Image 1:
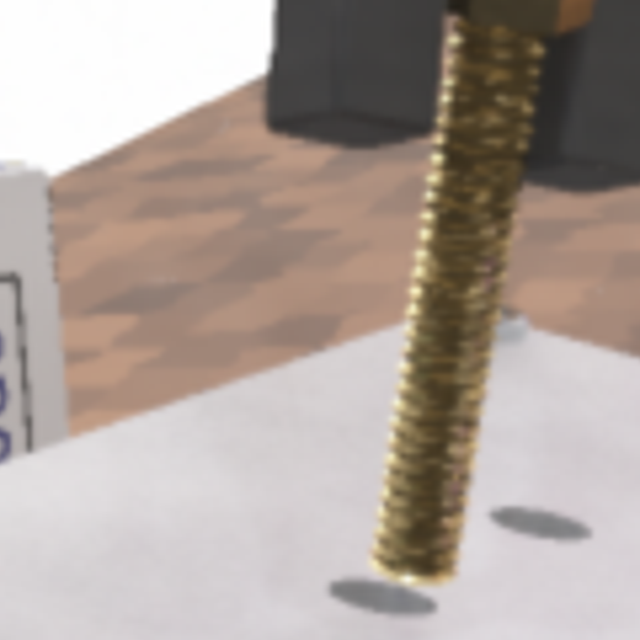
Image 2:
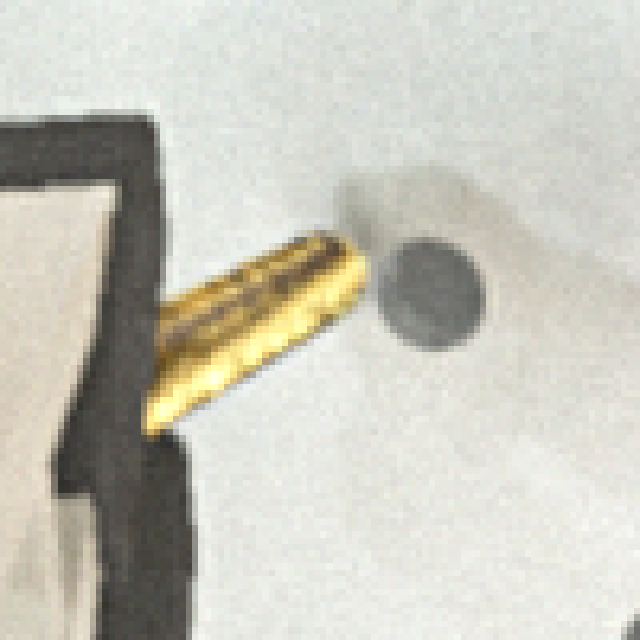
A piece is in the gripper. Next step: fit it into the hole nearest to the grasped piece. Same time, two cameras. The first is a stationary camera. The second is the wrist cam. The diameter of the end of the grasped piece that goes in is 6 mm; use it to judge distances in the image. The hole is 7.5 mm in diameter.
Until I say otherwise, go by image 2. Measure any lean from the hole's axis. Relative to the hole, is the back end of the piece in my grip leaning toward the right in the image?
No
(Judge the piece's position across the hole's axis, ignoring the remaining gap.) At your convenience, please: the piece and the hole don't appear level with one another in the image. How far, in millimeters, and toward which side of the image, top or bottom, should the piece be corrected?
Toward the bottom, 1.7 mm
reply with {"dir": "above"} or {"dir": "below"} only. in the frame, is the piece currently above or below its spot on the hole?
{"dir": "above"}
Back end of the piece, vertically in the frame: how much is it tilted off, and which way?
3.0°, up
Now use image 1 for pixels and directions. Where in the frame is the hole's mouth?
(382, 597)
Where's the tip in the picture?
(412, 571)
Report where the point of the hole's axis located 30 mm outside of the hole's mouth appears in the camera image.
(465, 143)
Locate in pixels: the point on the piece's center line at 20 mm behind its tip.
(461, 268)
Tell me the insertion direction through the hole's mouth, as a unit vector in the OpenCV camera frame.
[-0.18, 0.90, 0.41]
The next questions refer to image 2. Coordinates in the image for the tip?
(323, 275)
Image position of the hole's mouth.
(429, 295)
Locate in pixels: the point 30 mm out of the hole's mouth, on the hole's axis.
(253, 456)
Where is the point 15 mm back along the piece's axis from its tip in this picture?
(222, 331)
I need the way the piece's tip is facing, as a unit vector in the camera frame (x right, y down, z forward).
[0.38, -0.14, 0.91]
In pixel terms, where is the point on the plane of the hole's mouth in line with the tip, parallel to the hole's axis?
(343, 260)
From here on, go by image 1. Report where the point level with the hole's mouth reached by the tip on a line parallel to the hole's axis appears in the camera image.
(402, 626)
